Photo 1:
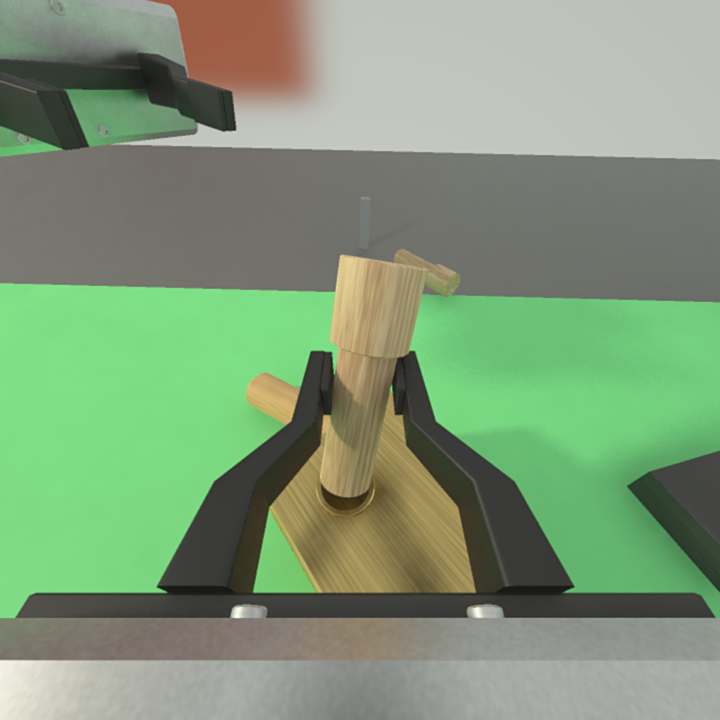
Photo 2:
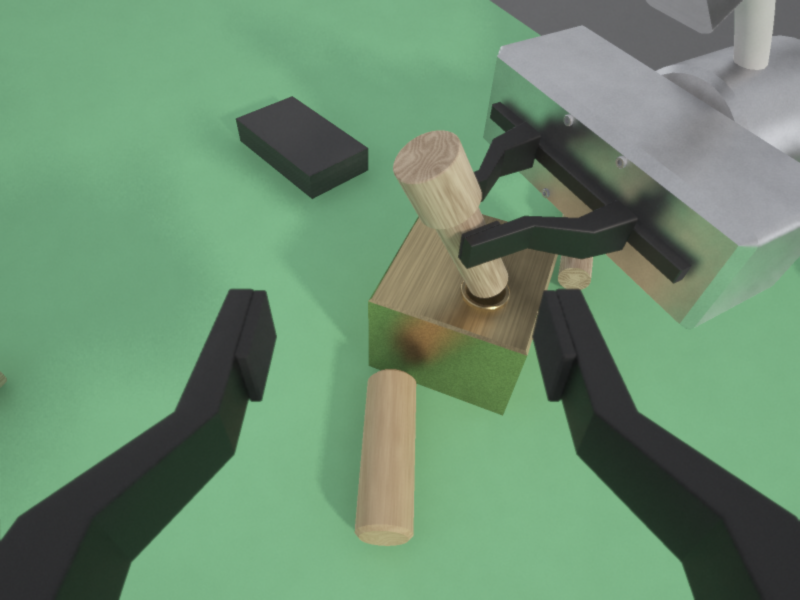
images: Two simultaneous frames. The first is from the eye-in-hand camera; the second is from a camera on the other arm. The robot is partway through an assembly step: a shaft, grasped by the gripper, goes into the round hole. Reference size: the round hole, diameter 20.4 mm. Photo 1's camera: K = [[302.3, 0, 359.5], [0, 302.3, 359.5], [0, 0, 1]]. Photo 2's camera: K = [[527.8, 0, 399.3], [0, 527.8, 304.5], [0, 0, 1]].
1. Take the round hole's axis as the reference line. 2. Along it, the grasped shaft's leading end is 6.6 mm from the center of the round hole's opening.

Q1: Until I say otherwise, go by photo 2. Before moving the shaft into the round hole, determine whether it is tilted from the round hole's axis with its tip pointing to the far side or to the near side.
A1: Far side
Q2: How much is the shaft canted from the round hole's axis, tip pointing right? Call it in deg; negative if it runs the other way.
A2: 24
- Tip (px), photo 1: x=345, y=477
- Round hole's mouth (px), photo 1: x=345, y=484
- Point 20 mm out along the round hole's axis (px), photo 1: x=344, y=461
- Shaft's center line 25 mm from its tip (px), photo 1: x=355, y=423
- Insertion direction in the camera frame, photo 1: [-0.02, 0.71, 0.71]
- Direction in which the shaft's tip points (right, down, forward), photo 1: [-0.16, 0.93, 0.33]
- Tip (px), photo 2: x=487, y=280
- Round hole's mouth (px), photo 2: x=485, y=289
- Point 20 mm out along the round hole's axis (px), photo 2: x=492, y=261
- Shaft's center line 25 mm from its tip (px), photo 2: x=472, y=249
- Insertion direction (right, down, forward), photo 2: [-0.04, 0.64, 0.77]
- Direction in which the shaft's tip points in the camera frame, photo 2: [0.40, 0.52, 0.75]
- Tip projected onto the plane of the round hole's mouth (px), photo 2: x=485, y=289
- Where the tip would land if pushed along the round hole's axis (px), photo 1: x=345, y=484
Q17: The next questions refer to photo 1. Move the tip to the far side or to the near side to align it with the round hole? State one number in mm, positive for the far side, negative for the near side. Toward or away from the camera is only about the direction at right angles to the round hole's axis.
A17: 0.0
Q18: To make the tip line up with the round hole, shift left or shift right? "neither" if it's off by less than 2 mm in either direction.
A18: neither
